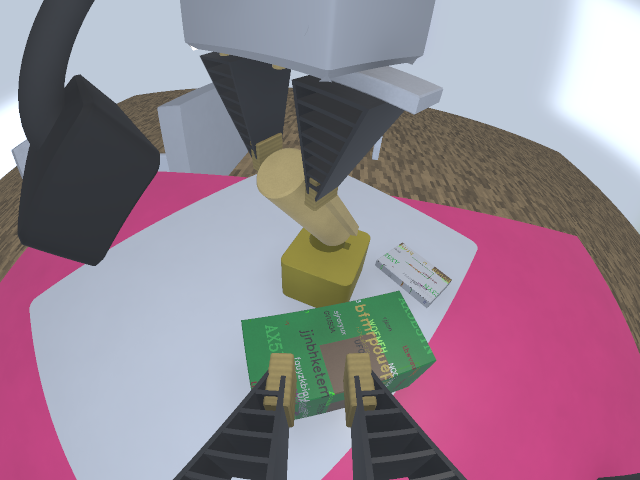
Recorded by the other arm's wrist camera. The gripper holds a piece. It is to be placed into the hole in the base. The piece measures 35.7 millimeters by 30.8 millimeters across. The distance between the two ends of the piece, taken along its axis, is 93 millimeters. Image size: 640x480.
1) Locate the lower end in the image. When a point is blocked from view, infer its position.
(334, 228)
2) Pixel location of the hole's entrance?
(327, 239)
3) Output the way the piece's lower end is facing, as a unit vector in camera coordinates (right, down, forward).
[0.35, 0.28, 0.89]
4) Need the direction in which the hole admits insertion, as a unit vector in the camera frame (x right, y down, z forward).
[-0.08, 0.74, 0.67]
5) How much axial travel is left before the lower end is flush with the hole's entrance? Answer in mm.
14.7 mm
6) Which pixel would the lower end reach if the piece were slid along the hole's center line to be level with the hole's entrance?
(332, 241)
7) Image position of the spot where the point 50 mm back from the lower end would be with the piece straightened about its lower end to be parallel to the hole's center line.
(342, 174)
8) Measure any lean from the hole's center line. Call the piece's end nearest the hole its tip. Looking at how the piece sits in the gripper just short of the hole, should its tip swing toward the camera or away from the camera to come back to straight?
Its tip should swing 33° toward the camera.
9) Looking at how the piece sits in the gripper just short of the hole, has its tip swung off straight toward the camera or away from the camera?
Its tip has swung 33° away from the camera.
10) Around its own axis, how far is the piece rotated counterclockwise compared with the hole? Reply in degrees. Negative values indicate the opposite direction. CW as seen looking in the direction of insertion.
3
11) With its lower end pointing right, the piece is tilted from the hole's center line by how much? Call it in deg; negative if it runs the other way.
21
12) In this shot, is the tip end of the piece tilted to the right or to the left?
It's tilted to the right.
